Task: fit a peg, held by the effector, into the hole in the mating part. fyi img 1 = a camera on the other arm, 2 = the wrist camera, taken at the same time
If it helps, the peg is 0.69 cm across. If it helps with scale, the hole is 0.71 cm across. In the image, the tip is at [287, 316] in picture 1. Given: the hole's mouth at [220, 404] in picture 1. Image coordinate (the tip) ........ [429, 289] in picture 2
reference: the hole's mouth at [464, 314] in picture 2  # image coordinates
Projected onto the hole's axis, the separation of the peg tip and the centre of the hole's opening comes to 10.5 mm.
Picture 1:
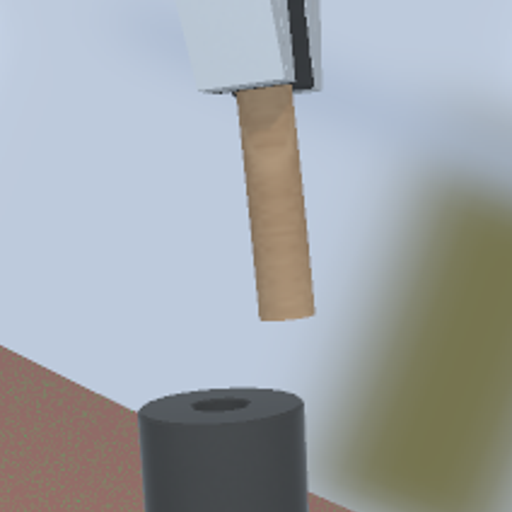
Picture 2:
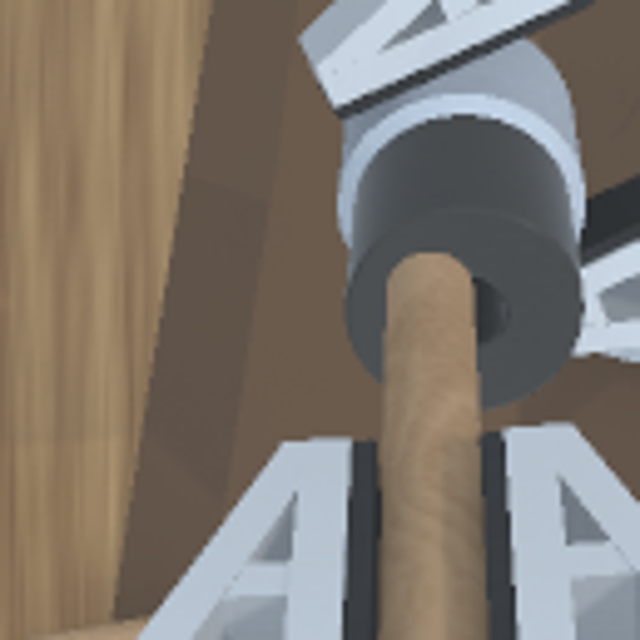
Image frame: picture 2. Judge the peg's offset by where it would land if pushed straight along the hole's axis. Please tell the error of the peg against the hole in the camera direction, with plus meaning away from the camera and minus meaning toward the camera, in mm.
-8 mm
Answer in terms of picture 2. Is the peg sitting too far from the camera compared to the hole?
No
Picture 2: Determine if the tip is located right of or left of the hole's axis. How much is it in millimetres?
3 mm left
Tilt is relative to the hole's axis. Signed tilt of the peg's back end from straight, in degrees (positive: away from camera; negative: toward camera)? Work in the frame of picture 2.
+2°
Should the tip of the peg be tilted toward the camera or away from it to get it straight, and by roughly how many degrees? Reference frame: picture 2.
Away from the camera, 2°
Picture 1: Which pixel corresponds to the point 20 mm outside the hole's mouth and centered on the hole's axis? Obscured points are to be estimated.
[210, 243]
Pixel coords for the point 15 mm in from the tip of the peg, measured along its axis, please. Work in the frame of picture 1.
[275, 194]
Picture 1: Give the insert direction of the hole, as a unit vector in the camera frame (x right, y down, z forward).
[0.07, 1.00, 0.00]
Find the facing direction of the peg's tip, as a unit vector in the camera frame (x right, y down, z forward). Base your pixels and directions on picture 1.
[0.10, 0.99, 0.00]
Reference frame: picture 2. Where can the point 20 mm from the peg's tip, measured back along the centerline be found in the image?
[431, 431]
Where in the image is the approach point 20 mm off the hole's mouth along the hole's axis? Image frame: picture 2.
[468, 439]
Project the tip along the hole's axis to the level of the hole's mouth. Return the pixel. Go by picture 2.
[430, 229]
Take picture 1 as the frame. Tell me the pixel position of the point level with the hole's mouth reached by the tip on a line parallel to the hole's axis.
[291, 400]
